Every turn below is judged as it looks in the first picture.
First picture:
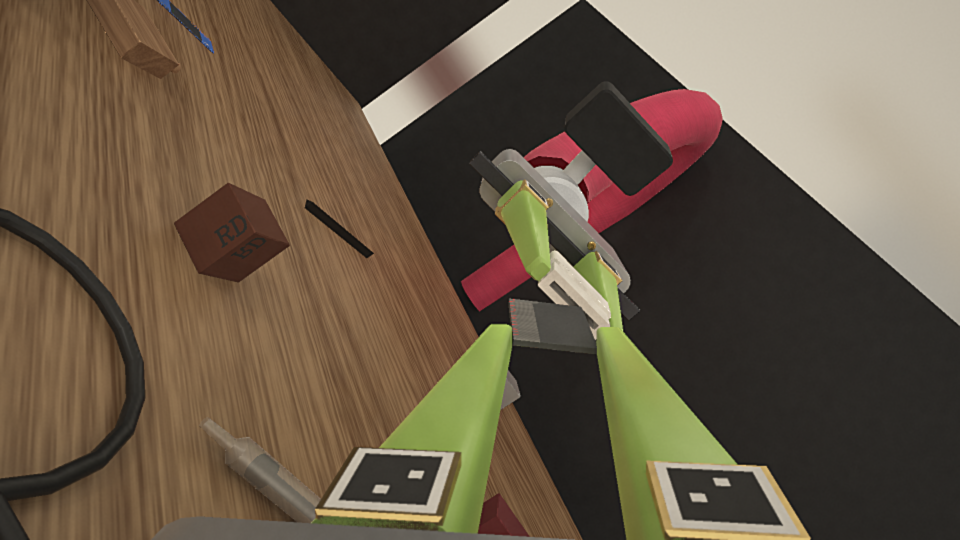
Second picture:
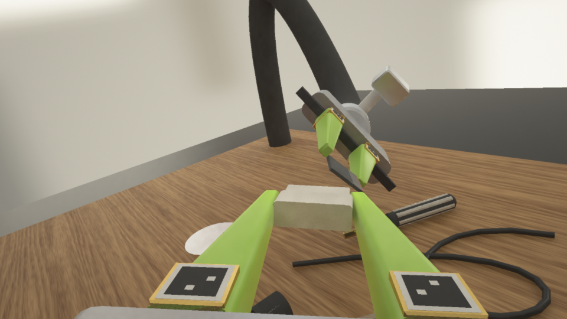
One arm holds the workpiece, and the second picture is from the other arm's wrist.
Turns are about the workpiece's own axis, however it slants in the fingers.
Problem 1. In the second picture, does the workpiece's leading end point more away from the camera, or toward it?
toward

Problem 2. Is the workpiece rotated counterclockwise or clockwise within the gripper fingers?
clockwise

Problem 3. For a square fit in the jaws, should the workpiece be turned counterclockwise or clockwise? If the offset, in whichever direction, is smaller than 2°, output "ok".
counterclockwise
